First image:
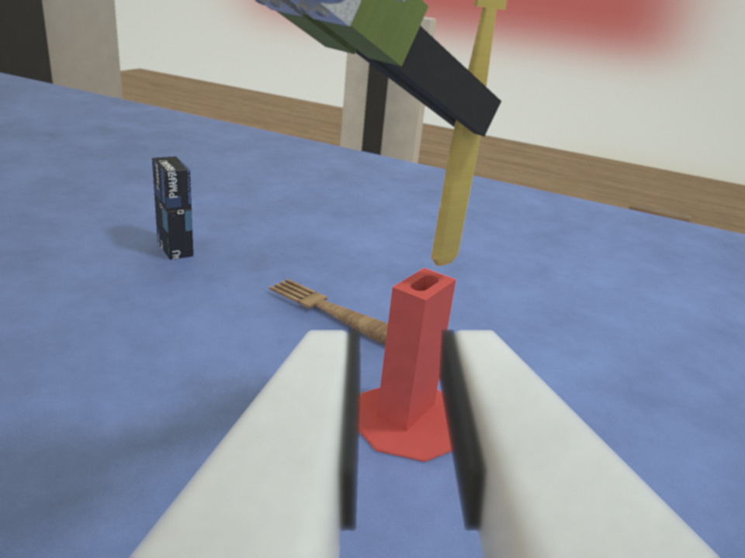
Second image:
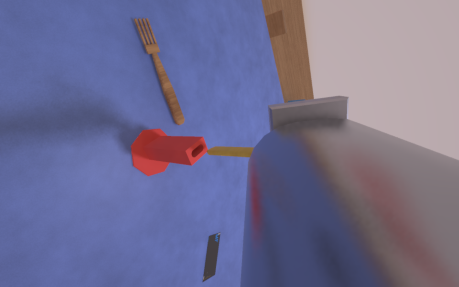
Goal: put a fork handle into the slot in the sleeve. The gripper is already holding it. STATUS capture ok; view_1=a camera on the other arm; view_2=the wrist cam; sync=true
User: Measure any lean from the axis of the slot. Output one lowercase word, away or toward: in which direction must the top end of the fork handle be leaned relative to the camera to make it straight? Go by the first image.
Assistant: toward
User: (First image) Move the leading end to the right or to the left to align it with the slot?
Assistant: Left
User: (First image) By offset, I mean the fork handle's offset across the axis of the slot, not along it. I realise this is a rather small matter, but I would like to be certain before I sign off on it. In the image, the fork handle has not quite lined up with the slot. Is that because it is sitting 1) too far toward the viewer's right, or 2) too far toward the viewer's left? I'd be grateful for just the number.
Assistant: 1
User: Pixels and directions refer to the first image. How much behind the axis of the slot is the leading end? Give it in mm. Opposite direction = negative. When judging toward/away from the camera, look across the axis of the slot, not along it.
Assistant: 5.4
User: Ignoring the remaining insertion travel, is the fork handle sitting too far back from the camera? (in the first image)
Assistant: Yes.
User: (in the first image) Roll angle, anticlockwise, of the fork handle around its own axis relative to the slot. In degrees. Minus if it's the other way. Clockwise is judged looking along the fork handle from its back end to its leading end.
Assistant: -13
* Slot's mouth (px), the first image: [424, 283]
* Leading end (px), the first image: [443, 263]
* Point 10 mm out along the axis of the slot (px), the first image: [427, 264]
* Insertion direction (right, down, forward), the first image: [-0.09, 0.89, 0.45]
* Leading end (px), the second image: [209, 150]
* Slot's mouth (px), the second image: [197, 150]
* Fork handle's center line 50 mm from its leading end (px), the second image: [251, 152]
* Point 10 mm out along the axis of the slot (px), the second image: [204, 151]
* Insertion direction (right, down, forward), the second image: [-0.82, -0.04, 0.57]
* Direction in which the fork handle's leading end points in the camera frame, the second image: [-0.84, -0.01, 0.54]
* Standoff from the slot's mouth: 9.1 mm
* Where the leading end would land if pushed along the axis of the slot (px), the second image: [203, 149]
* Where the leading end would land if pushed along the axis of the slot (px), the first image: [440, 280]
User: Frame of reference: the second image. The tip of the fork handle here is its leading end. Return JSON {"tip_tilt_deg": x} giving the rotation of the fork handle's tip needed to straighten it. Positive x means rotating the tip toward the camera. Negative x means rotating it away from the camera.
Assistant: {"tip_tilt_deg": -2}
